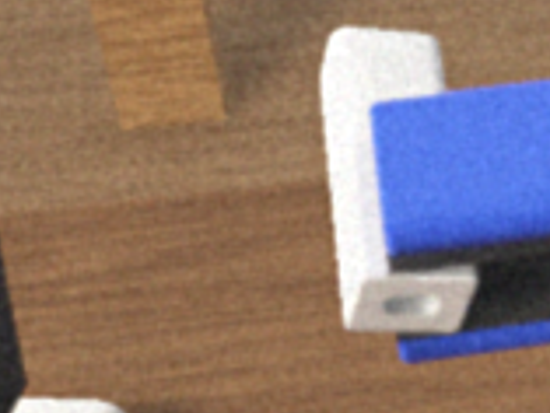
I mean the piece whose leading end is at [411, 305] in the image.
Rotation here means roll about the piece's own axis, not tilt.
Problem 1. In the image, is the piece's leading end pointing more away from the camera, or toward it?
Toward
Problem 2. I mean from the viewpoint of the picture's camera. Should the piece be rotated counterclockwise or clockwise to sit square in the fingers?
Counterclockwise
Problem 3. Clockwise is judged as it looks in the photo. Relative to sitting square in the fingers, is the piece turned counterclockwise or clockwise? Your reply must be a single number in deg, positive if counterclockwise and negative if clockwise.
-15.8
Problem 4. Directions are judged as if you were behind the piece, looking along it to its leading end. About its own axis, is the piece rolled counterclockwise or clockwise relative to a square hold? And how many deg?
Counterclockwise, 15.8°
